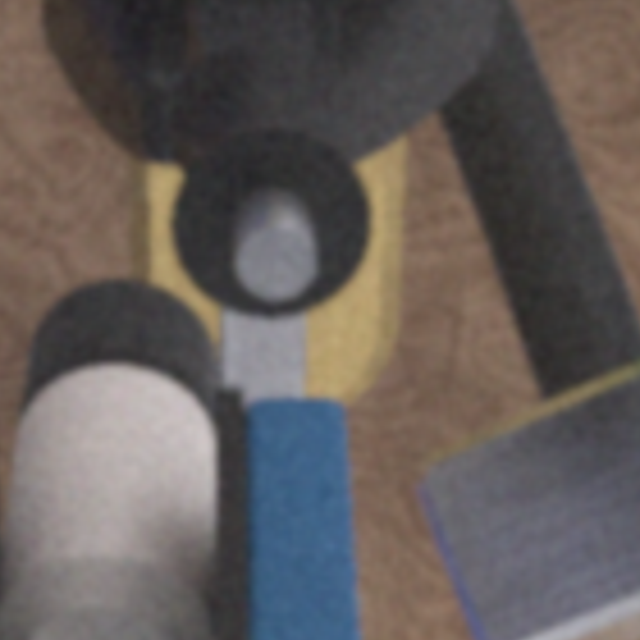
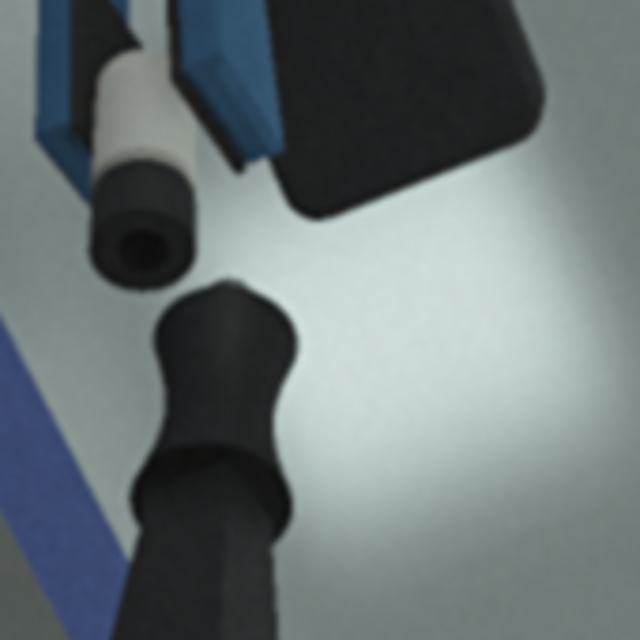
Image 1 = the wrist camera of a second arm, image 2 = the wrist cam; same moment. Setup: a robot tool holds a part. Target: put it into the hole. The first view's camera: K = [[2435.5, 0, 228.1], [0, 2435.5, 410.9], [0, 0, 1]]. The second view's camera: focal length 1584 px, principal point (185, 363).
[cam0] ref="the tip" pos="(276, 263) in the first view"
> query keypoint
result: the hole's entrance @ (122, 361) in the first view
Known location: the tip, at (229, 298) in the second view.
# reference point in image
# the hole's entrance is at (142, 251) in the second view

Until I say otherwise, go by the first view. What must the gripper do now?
Tilt the part's tail end 7 deg closer to the camera, pivoting on its tip. Shift the part 7 mm left and 1 mm farther from the camera. Then slide it straight in.
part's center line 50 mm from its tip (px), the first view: (243, 5)
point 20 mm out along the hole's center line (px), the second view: (137, 431)
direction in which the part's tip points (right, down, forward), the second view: [0.08, -0.62, 0.78]
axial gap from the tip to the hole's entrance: 9 mm
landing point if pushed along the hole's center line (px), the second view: (227, 221)
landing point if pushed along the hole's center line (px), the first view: (279, 354)
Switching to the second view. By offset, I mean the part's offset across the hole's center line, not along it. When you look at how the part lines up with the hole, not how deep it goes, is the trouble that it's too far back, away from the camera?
No
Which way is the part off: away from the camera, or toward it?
toward
